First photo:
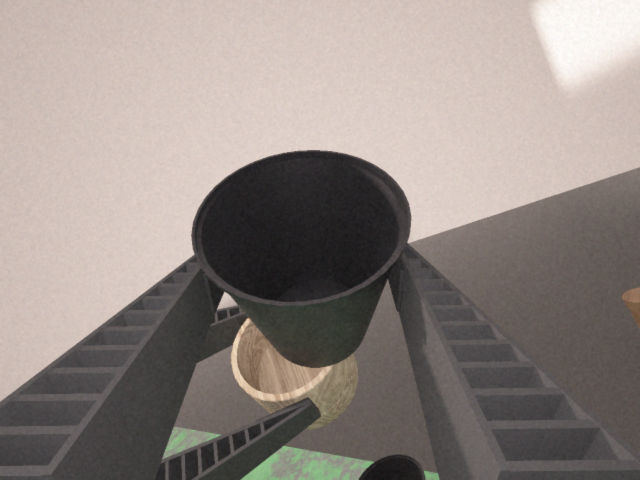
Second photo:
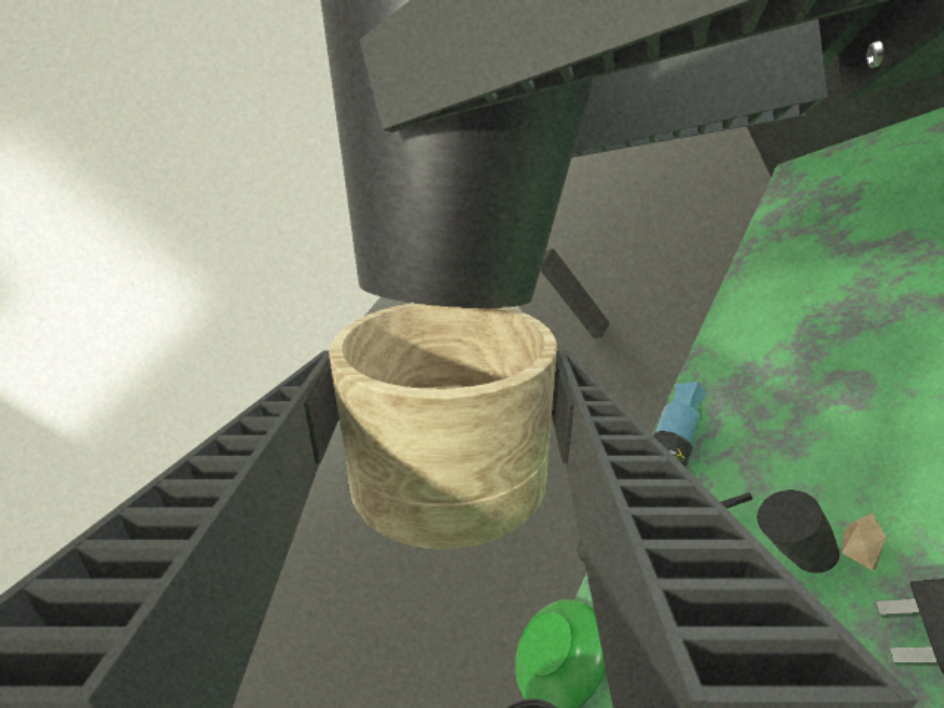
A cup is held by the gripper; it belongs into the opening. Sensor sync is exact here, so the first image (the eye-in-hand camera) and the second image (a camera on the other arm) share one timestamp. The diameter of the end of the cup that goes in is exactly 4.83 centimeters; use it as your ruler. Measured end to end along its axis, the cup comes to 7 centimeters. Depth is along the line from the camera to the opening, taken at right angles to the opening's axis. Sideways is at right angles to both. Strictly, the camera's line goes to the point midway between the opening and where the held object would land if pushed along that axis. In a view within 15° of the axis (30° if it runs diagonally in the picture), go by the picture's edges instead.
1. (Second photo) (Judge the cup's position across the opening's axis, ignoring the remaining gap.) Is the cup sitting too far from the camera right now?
Yes

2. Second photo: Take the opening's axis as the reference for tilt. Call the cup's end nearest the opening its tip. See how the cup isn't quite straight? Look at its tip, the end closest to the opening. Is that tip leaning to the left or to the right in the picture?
Left

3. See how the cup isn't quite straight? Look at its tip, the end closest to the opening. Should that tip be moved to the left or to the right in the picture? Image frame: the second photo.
Right

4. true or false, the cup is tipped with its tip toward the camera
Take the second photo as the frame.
true

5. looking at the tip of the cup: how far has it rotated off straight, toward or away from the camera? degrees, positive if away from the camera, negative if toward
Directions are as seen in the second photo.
-10°

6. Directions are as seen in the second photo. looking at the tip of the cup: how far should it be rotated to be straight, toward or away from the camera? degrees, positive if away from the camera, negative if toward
+10°

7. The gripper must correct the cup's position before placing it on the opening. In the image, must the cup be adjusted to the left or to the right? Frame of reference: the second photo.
To the left

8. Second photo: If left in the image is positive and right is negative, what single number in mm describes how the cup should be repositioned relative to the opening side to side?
+1.1 mm

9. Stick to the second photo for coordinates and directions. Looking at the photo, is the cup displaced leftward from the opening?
No
